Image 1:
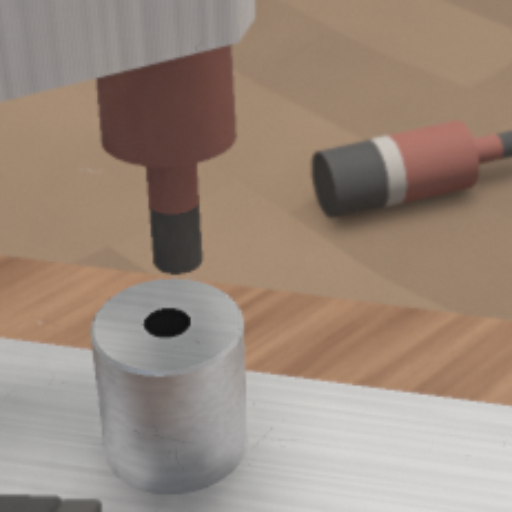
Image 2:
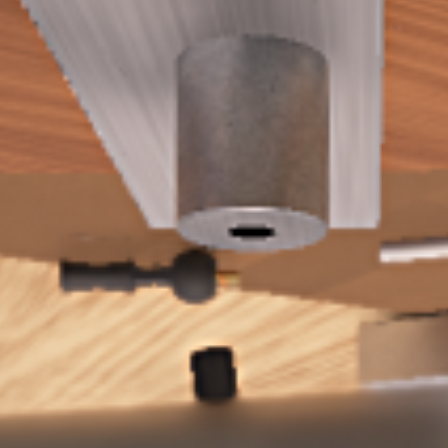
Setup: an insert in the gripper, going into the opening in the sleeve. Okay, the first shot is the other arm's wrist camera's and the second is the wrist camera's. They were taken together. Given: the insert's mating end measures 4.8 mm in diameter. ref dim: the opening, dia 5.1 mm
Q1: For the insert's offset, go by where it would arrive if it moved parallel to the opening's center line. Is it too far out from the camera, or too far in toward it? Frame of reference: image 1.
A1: Too far in toward the camera, 5.5 mm.
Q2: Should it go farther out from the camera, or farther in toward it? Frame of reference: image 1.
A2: Farther out from the camera, 5.5 mm.
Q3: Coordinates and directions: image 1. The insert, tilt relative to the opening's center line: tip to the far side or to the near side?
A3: near side
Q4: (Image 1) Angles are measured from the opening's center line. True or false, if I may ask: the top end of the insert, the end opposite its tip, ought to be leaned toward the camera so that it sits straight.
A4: True
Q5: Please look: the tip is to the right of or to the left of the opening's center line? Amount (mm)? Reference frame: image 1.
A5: 1.6 mm right
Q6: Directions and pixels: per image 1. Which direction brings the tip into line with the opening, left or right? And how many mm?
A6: 1.6 mm left
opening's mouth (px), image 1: (167, 322)
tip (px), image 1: (178, 262)
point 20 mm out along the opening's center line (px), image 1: (155, 166)
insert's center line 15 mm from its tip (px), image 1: (168, 124)
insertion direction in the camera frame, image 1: [-0.04, 0.81, 0.58]
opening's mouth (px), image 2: (252, 232)
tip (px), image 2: (211, 351)
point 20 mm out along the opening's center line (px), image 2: (251, 420)
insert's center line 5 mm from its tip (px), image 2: (216, 397)
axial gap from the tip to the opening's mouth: 12.1 mm
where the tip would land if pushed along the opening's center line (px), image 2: (211, 240)
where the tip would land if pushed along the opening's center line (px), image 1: (184, 354)
